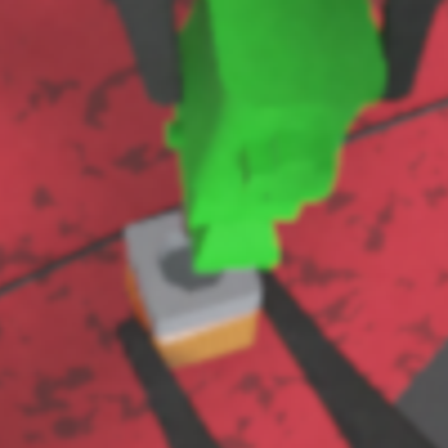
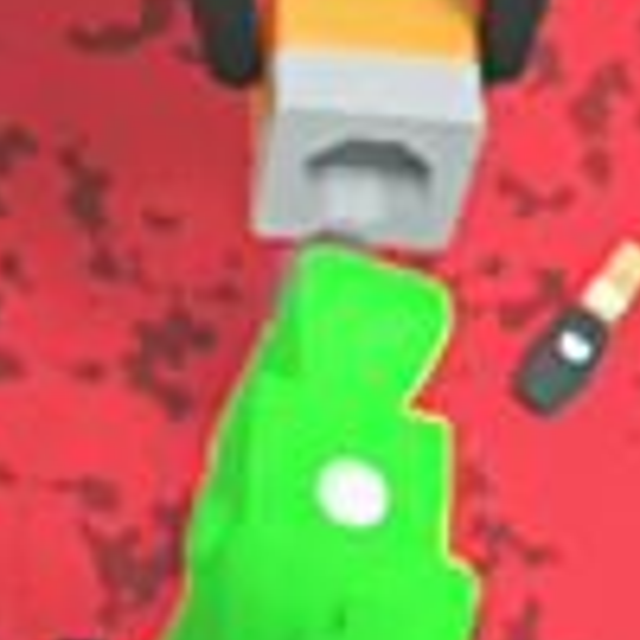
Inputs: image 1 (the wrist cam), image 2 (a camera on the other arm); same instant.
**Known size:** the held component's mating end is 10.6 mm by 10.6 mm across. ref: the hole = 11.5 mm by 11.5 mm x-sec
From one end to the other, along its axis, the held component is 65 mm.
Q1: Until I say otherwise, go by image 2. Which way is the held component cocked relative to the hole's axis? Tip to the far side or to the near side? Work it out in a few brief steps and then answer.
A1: If it were straight, the held component would be seen about 52° from end-on
It's seen about 48° from end-on
Its tail end leans 52 - 48 = 4° to the near side, so its tip points to the far side
Answer: Far side

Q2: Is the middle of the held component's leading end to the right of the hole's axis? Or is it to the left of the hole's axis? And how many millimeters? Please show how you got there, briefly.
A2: Tip at x=335, y=252, hole at x=365, y=180
Gap along the axis ≈ 8.5 mm
Pushed straight in, it lands at x=334, y=178
Its miss has a component of 31.5 px left
Scale that way ≈ 11.14 px/mm
Offset = 31.5 / 11.14 = 2.8 mm
Answer: Left, 2.8 mm

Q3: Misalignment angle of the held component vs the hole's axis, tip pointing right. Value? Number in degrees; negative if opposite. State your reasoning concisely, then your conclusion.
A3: Tip at x=335, y=252
30 mm back along its center line: x=312, y=535
If it were straight, that would be at x=344, y=550
The difference has a component of 30.8 px left
At about 12.59 px/mm, that's 30.8 / 12.59 = 2.4 mm
Its tail end leans asin(2.4 / 30) = 5° that way, so its tip points right
Answer: 5
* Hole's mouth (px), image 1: x=192, y=259
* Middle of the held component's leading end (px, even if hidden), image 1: x=211, y=231
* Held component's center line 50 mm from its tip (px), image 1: x=267, y=68
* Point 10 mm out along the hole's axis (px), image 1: x=194, y=231
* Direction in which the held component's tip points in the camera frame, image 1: [-0.23, 0.22, 0.95]
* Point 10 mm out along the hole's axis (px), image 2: x=368, y=268
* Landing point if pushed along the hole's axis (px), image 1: x=209, y=254
